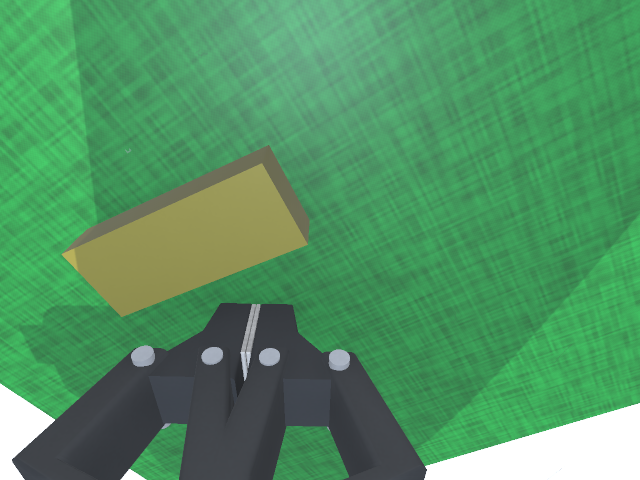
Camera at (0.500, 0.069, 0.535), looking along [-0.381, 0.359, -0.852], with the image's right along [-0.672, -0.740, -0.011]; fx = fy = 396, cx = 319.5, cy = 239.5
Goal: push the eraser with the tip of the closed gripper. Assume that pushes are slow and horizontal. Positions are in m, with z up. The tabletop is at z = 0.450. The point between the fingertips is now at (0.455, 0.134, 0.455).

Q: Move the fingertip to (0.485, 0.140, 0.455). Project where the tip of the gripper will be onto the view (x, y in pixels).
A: (153, 272)

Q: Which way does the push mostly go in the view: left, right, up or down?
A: left

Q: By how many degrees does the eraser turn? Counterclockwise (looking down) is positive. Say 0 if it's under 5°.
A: -26
